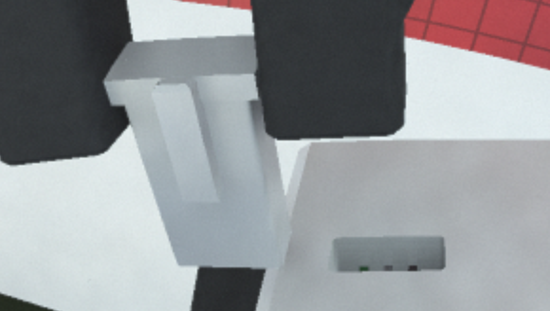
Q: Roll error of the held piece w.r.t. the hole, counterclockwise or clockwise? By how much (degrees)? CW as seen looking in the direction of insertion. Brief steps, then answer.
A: Across its tip, its midline runs from x=183, y=248 to x=288, y=250
Matched to the hole, that would run from x=183, y=251 to x=288, y=248
So it's rolled about 4° clockwise
So: Clockwise, 4°
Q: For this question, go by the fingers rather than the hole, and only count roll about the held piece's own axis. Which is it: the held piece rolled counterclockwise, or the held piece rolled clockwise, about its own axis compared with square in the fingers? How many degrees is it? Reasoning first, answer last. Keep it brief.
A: Across its tip, its midline runs from x=183, y=248 to x=288, y=250
Square in the fingers, that would run from x=183, y=251 to x=288, y=247
So it's rolled about 4° clockwise
So: Clockwise, 4°
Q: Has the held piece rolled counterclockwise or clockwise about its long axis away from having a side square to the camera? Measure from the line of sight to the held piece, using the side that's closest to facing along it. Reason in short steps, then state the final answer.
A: Across its tip, its midline runs from x=183, y=248 to x=288, y=250
Square to the camera, that would run from x=182, y=264 to x=287, y=235
So it's rolled about 24° clockwise
So: Clockwise
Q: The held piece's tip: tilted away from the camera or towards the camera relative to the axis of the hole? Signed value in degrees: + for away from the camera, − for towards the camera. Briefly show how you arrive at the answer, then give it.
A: Tip at x=234, y=249
10 mm back along its center line: x=210, y=155
If it were straight, that would be at x=214, y=141
The difference has a component of 11.1 px towards the camera
At about 5.99 px/mm, that's 11.1 / 5.99 = 1.9 mm
Its back end leans asin(1.9 / 10) = 11° that way, so its tip points away from the camera
So: 11
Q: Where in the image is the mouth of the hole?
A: x=387, y=253
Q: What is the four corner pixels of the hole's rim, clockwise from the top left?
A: x=332, y=237, x=444, y=235, x=446, y=270, x=326, y=272
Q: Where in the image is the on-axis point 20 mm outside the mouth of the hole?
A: x=375, y=15
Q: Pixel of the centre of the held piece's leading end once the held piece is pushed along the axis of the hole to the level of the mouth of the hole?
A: x=236, y=258
